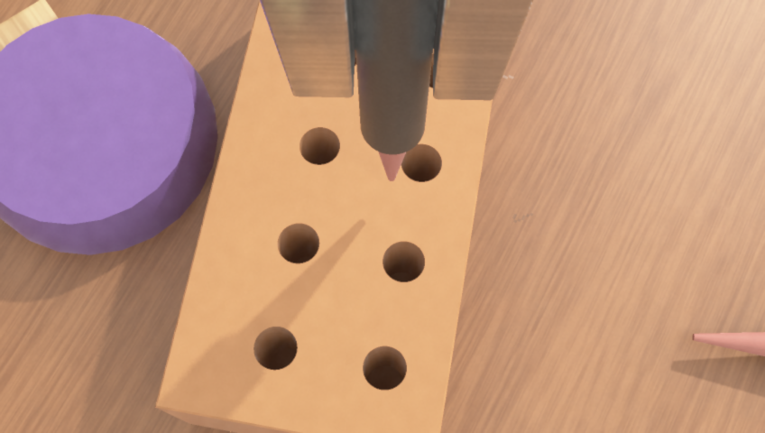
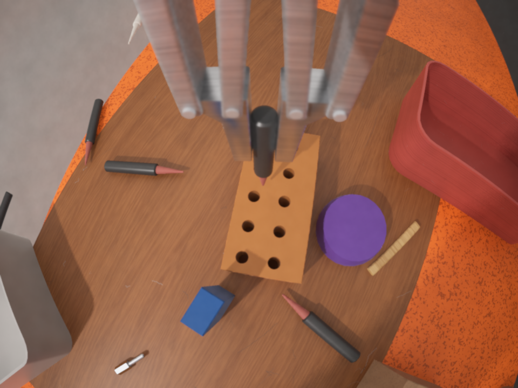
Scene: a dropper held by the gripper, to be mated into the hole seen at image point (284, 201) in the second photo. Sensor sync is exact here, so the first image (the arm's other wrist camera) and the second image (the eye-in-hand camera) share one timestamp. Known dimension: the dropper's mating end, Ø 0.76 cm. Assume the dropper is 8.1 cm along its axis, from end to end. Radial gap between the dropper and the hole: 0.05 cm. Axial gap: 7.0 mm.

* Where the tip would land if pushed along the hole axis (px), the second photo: [262, 188]
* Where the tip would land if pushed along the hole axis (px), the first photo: [391, 189]
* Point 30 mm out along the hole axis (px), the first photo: [308, 81]
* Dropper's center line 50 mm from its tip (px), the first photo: [394, 57]
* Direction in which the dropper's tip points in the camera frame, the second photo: [0.01, 0.32, 0.95]
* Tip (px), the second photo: [263, 184]
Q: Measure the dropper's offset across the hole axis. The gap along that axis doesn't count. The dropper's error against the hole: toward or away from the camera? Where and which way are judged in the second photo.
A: Away
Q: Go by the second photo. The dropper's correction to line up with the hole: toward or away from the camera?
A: Toward
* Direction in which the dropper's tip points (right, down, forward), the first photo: [0.01, 0.32, 0.95]
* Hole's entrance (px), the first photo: [319, 145]
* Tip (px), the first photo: [391, 177]
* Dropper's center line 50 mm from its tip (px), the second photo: [263, 150]
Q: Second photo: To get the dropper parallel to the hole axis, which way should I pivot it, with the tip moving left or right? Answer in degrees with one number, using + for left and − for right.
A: 0
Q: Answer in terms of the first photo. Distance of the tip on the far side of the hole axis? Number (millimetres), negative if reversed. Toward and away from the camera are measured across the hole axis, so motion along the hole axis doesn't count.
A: -11.0
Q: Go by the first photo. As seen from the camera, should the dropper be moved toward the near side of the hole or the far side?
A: far
